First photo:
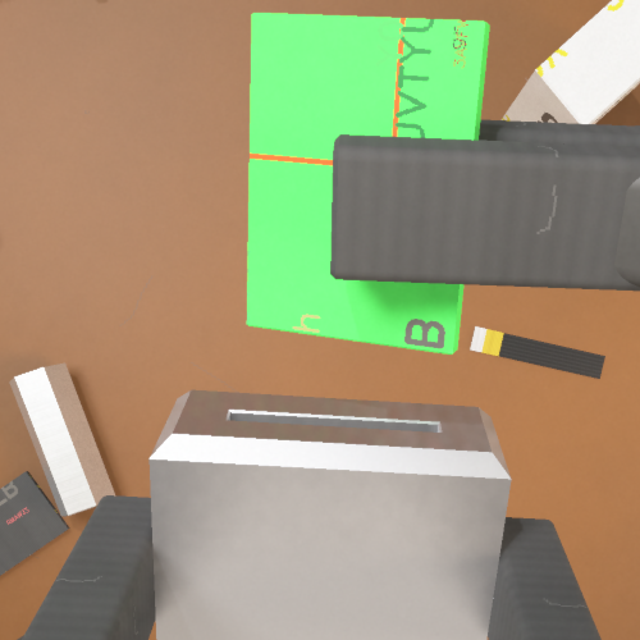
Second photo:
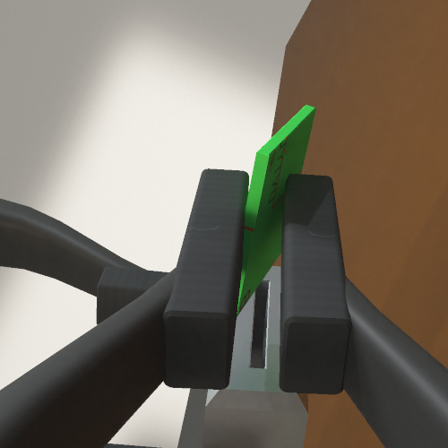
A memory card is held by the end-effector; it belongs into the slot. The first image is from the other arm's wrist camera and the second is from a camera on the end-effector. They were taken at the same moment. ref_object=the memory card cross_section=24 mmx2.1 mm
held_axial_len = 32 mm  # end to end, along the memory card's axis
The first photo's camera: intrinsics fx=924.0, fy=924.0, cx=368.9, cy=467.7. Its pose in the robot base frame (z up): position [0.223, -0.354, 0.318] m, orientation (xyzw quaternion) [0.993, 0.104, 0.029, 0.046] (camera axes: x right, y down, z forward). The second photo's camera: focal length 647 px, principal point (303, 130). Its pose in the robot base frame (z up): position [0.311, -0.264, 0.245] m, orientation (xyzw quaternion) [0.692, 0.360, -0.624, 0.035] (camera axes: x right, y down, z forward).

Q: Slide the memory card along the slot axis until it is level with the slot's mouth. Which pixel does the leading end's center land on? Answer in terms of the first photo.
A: (344, 426)
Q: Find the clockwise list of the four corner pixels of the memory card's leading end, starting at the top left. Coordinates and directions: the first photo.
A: (246, 326), (254, 322), (457, 351), (452, 355)
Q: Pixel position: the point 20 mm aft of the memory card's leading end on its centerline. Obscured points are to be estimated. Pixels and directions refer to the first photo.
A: (360, 147)
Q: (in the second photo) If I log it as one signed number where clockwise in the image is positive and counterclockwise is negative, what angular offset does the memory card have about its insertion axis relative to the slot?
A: 19.9°
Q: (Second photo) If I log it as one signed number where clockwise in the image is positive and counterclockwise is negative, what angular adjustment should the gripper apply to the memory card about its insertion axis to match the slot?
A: -19.9°
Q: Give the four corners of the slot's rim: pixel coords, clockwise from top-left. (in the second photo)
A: (256, 280), (269, 281), (265, 367), (250, 366)
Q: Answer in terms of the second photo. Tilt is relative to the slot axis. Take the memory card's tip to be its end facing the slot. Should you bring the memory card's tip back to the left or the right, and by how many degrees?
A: The right, 5.2°
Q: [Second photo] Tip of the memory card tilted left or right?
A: Left
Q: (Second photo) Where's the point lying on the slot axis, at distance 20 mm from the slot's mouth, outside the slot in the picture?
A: (269, 235)
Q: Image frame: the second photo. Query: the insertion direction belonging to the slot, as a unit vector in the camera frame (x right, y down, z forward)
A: [-0.11, 0.90, 0.42]
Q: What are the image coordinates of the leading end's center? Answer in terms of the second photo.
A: (256, 279)
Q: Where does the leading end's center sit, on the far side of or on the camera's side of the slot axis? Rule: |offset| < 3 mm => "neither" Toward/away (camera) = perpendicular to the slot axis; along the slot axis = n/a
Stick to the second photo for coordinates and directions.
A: neither
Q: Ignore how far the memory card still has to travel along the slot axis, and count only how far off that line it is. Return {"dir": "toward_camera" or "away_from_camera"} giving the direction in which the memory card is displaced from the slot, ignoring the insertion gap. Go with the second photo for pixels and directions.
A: {"dir": "toward_camera"}
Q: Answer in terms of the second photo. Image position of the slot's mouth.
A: (260, 320)
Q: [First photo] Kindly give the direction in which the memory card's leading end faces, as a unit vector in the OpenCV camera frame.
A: [-0.06, 0.93, 0.36]
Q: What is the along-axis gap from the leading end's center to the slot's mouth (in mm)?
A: 10.7
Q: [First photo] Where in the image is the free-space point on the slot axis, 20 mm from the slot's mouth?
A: (344, 250)
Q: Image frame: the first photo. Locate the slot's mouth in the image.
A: (334, 421)
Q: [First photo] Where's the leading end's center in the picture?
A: (349, 338)
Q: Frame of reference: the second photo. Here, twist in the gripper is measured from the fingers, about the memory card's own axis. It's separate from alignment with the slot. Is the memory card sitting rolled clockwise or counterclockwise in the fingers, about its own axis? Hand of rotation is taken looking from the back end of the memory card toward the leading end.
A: clockwise
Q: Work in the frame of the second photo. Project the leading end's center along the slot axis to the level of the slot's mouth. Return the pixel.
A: (252, 323)
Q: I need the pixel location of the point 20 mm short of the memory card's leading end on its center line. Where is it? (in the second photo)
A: (276, 188)
